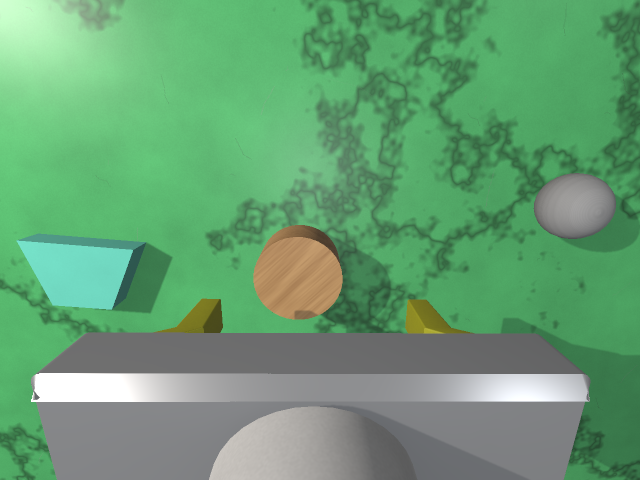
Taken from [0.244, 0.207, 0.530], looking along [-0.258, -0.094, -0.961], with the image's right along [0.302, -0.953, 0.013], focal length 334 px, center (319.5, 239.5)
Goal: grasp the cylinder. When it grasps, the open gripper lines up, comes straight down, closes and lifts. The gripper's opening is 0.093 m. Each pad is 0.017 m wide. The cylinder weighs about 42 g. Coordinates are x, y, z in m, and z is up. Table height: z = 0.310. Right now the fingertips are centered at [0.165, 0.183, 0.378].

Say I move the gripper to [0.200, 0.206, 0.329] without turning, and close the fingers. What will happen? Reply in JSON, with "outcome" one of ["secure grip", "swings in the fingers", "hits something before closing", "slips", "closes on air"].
{"outcome": "closes on air"}
